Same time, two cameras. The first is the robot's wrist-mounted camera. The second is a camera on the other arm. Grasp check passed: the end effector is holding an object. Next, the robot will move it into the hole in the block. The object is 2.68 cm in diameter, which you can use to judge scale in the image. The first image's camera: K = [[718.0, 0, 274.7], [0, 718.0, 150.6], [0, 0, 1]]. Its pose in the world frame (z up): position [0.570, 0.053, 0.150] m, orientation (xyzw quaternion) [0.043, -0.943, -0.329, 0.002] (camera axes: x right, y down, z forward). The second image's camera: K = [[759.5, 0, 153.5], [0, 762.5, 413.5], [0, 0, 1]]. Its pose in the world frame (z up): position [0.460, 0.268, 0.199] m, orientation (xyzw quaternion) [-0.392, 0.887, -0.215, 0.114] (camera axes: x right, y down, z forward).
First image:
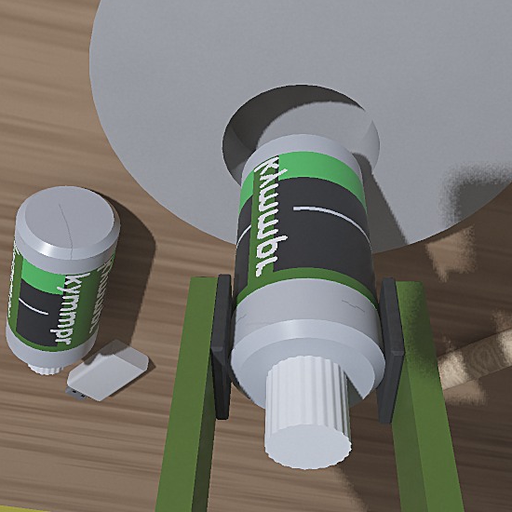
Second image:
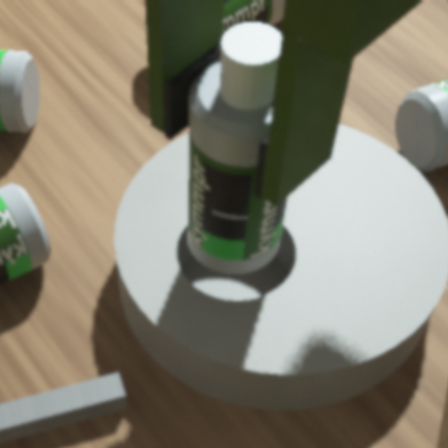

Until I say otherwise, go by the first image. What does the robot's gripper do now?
It's lined up and straight, so guide it straight in.
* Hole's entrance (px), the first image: (300, 150)
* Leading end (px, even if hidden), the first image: (301, 176)
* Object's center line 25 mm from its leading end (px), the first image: (303, 258)
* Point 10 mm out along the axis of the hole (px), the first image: (300, 179)
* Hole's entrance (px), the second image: (236, 251)
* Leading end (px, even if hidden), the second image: (233, 241)
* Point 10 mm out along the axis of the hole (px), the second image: (238, 228)
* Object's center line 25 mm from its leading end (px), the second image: (239, 178)
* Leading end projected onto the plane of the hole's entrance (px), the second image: (231, 256)
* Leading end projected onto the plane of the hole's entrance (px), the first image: (301, 158)
